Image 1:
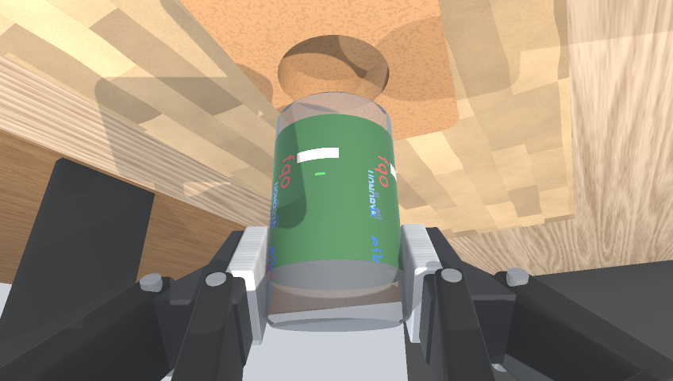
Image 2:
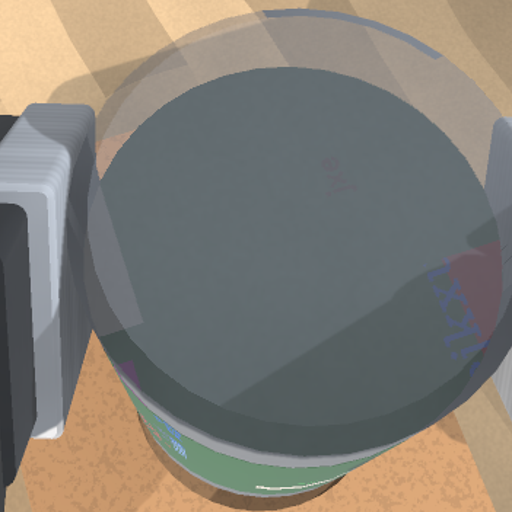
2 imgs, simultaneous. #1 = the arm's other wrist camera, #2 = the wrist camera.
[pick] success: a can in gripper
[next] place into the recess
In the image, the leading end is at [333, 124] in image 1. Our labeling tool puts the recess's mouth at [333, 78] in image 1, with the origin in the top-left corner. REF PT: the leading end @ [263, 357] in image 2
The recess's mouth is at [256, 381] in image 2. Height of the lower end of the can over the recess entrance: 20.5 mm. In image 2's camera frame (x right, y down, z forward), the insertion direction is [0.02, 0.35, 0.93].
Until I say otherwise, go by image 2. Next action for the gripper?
It's lined up and straight, so push it straight in.
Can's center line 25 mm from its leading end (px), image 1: [334, 189]
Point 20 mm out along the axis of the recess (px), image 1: [333, 123]
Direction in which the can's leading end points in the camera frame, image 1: [-0.01, -0.90, 0.43]
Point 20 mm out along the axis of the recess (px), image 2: [263, 359]
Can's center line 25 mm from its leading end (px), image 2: [273, 318]
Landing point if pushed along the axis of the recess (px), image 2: [256, 380]
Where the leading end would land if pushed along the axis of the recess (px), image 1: [333, 78]

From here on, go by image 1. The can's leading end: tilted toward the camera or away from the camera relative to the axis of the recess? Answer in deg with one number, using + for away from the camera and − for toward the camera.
0
